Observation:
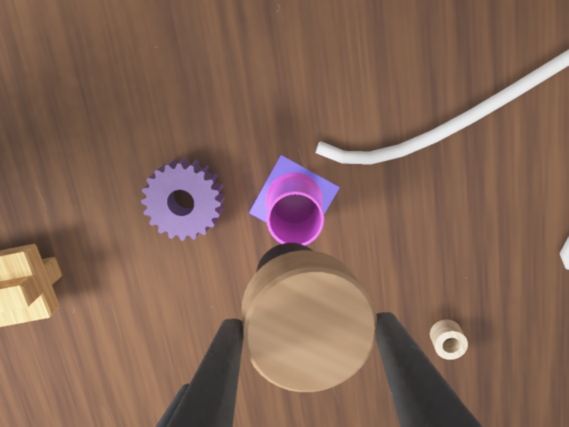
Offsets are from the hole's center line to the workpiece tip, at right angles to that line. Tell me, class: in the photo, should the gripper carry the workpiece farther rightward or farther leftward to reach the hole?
It should carry it farther rightward.

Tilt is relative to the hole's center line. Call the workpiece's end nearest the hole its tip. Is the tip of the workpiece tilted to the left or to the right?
The tip is tilted to the left.

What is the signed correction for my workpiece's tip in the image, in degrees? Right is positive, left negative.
7°

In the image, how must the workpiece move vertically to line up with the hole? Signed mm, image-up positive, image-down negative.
-1.7 mm
